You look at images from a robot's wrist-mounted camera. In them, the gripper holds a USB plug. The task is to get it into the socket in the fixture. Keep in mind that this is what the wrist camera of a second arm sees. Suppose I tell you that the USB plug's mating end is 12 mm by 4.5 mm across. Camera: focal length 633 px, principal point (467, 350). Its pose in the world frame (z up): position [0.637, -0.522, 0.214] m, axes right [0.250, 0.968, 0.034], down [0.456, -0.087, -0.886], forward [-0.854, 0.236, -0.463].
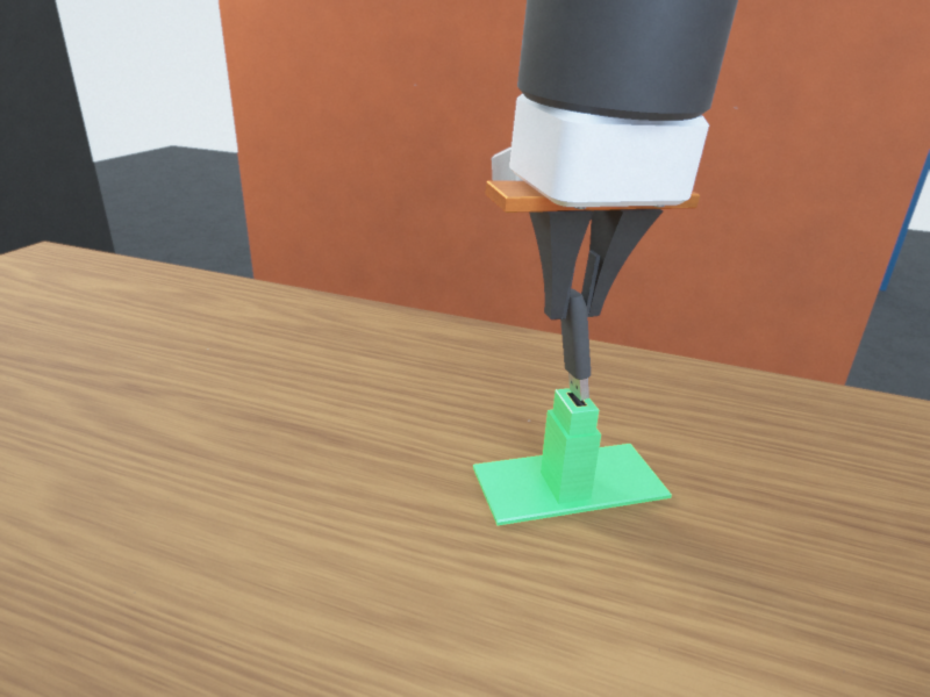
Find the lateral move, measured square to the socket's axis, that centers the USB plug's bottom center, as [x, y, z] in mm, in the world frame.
[1.1, -1.6, 0.0]

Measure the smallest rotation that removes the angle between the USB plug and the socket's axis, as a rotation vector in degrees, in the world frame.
[-9, 5, 0]

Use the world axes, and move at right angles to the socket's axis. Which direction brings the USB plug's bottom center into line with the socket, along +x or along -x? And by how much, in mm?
1.1 mm +x

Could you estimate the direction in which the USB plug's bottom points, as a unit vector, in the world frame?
[0.08, 0.16, -0.98]

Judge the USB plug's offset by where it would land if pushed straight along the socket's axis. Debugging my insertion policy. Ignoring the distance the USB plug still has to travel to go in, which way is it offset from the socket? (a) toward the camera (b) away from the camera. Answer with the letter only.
b

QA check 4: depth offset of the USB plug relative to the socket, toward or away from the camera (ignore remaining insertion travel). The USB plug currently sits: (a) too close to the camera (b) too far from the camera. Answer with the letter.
b

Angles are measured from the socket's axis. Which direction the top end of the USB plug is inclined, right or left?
It is inclined to the left.

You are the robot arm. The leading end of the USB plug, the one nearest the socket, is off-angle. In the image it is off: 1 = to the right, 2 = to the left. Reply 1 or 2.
1

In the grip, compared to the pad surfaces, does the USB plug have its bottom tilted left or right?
Right

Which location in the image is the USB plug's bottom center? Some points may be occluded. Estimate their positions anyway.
(579, 394)

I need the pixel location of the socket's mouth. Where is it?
(576, 399)

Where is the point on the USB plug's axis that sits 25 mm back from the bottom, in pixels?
(575, 347)

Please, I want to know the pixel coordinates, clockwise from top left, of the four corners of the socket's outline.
(566, 392), (576, 391), (587, 405), (576, 406)

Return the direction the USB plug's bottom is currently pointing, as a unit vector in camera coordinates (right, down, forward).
[0.14, 0.89, 0.43]

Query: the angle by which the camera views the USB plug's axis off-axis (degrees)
60

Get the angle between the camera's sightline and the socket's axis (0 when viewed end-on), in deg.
59

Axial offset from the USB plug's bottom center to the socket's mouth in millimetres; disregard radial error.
1.9 mm

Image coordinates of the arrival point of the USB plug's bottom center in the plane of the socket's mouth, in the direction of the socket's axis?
(578, 397)

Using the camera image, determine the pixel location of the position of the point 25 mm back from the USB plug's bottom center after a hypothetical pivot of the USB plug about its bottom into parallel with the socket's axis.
(585, 347)
